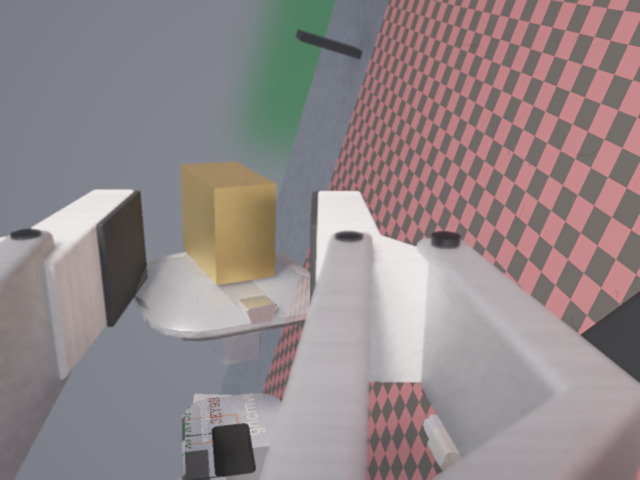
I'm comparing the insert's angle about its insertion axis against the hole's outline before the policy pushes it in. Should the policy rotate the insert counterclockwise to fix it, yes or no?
No.
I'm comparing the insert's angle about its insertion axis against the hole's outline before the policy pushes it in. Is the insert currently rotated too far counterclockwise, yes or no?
Yes.
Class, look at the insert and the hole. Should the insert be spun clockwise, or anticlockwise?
clockwise
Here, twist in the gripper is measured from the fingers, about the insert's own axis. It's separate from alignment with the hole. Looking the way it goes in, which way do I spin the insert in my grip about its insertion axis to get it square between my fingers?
Clockwise
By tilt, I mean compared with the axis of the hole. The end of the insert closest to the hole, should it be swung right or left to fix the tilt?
It should be swung right.
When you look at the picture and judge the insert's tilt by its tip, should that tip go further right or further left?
The tip should go further right.
